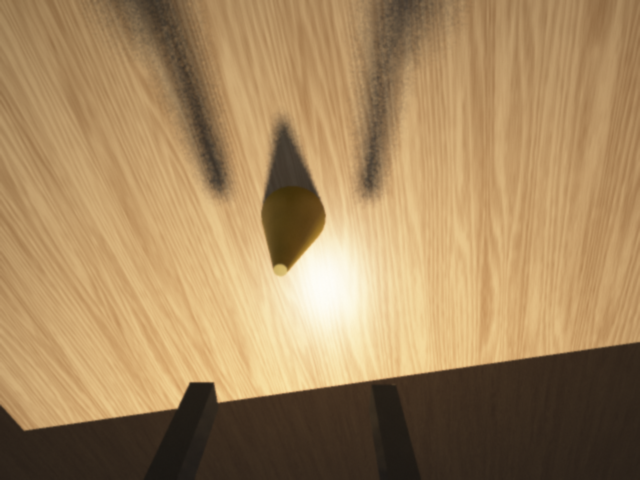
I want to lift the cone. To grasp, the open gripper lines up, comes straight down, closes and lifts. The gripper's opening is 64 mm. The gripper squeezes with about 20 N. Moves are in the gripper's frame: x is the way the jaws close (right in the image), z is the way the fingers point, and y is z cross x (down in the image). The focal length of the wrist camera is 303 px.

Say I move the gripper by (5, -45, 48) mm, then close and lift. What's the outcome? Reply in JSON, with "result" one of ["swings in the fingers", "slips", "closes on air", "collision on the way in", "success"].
{"result": "success"}
